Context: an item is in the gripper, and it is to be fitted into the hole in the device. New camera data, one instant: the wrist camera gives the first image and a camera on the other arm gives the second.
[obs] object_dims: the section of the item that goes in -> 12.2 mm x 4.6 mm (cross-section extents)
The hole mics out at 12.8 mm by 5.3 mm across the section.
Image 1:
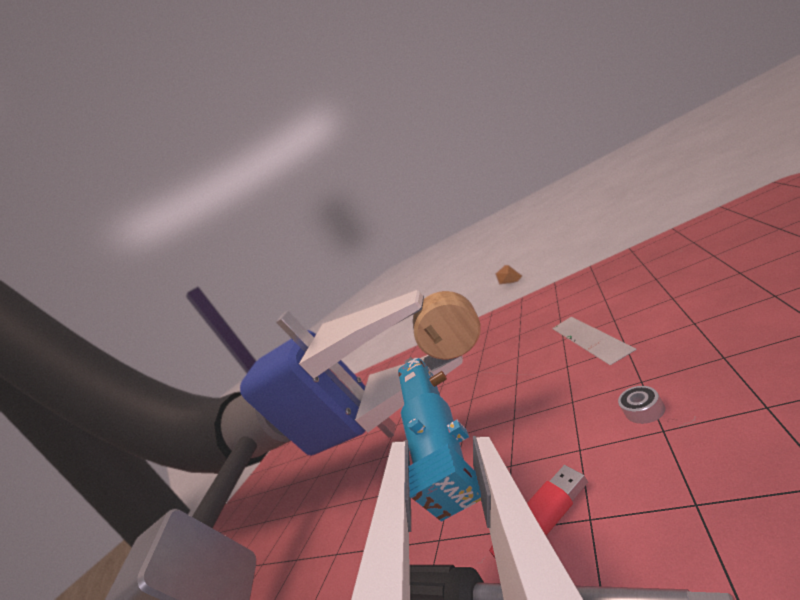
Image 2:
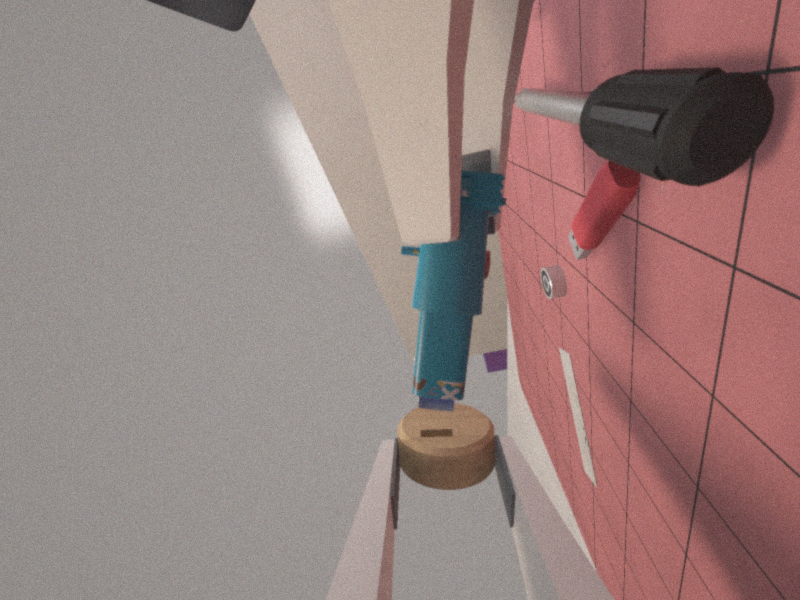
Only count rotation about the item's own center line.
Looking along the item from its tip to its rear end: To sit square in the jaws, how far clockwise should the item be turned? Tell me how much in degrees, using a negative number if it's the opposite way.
-30
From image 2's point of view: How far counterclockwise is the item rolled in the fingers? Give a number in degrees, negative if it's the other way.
+30
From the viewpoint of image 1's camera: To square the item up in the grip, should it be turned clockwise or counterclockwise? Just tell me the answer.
clockwise
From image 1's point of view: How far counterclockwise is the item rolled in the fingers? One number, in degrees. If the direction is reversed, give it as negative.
+30
